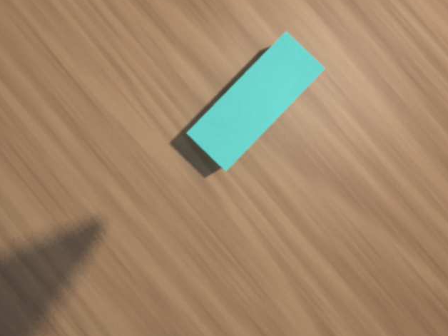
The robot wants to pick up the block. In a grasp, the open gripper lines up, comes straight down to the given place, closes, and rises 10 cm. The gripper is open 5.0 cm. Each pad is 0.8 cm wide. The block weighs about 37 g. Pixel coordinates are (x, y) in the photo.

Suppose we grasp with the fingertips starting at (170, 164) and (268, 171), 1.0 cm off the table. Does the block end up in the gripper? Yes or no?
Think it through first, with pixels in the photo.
Way in: clear.
The fingers overlap it by 1.3 cm from their tips.
They meet a corner or a slope.
That's too steep for friction to hold.
Answer: No
